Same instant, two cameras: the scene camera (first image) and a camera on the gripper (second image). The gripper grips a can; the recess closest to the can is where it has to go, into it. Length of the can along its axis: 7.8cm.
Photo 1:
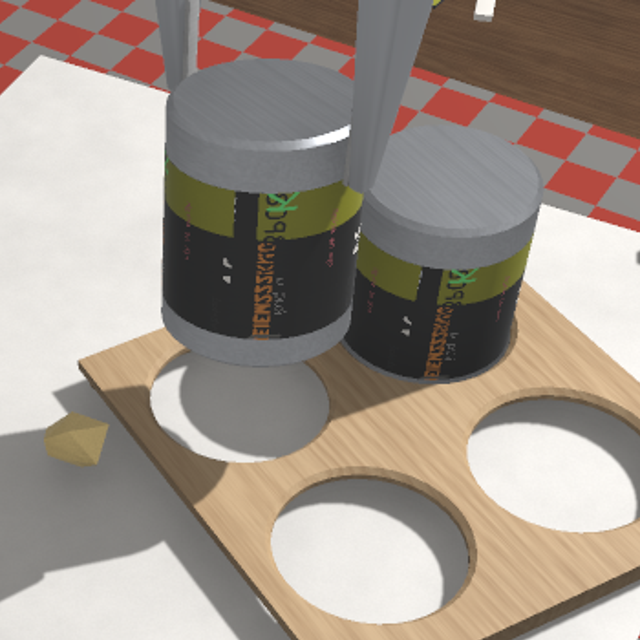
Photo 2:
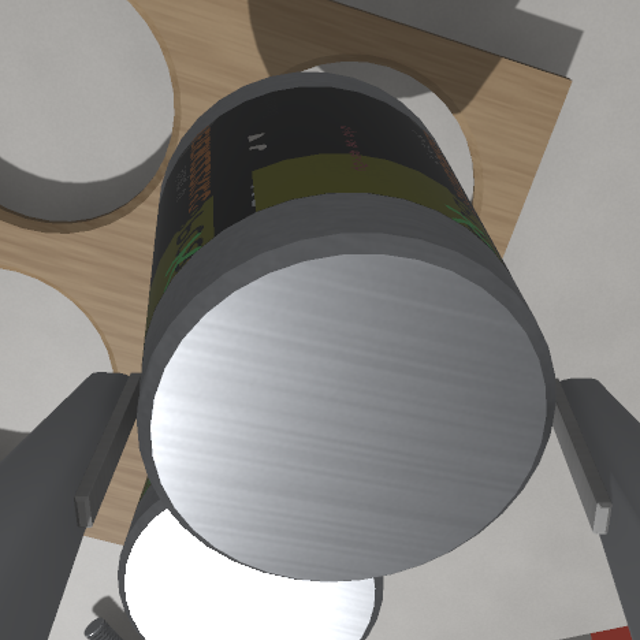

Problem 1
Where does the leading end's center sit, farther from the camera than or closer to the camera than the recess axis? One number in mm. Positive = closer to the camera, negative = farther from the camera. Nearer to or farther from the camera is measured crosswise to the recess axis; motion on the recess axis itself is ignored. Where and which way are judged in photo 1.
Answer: +11.1

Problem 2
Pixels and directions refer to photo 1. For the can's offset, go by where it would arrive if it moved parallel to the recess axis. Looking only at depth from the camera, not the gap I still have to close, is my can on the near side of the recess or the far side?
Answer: It's on the near side.

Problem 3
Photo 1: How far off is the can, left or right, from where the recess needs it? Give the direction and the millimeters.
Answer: 2.8 mm right

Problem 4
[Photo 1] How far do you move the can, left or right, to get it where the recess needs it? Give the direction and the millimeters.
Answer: 2.8 mm left

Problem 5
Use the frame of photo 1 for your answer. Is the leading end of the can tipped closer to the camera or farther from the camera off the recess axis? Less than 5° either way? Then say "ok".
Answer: Closer

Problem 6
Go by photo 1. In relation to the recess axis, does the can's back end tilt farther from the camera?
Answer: Yes

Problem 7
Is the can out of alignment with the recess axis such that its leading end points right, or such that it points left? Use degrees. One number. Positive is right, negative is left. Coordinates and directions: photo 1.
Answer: +1

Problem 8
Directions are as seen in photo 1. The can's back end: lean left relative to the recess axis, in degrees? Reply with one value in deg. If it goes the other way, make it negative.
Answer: +1
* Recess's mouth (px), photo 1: [239, 393]
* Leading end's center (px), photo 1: [254, 318]
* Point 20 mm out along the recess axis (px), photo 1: [243, 351]
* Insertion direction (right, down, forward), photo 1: [0.06, 0.69, 0.72]
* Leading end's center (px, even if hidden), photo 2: [307, 218]
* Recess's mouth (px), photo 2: [350, 193]
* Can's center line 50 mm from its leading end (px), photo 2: [332, 338]
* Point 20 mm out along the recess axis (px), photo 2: [350, 216]
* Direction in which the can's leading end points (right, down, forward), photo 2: [-0.11, -0.56, 0.82]
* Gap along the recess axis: 45.8 mm
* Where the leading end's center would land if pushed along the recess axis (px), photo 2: [314, 164]
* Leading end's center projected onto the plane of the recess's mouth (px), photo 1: [245, 416]
